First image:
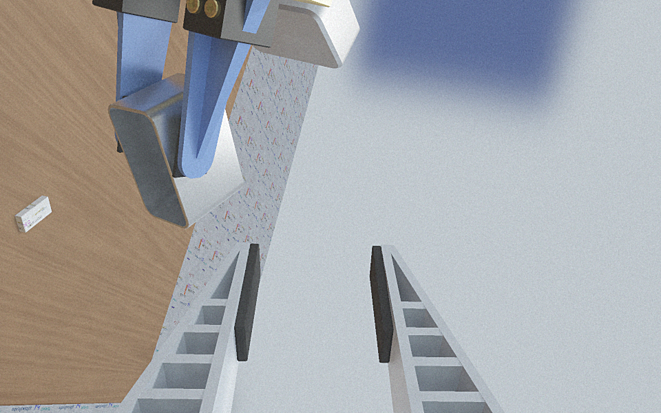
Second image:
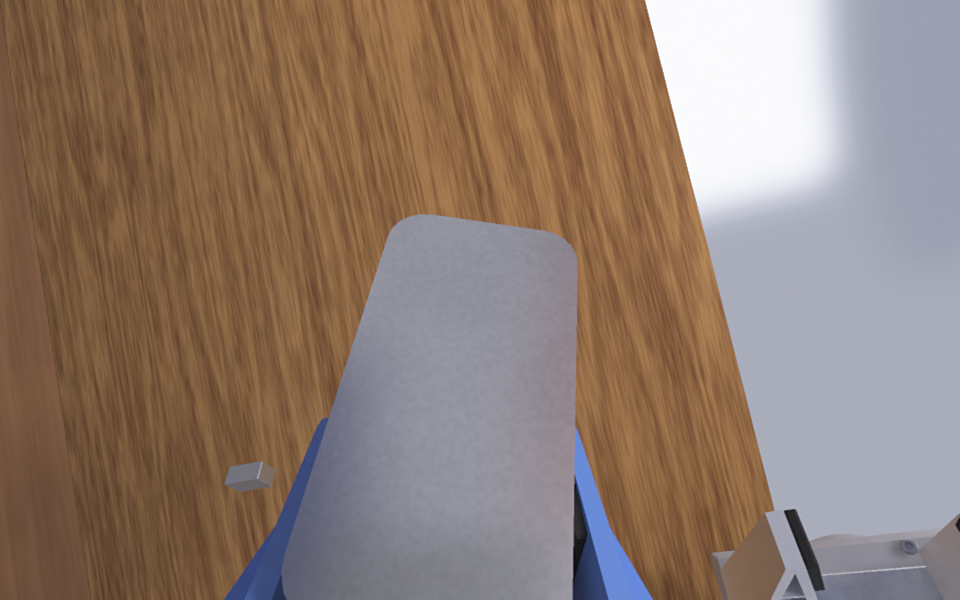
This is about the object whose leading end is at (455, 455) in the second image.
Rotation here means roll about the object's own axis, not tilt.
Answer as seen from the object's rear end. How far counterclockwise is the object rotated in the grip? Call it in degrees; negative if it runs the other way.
-7.6
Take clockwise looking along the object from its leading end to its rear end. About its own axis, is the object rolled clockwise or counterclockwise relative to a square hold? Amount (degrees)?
Counterclockwise, 7.6°
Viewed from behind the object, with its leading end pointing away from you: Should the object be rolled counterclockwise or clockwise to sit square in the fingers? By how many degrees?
Counterclockwise, 7.6°
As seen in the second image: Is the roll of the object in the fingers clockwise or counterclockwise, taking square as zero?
Clockwise
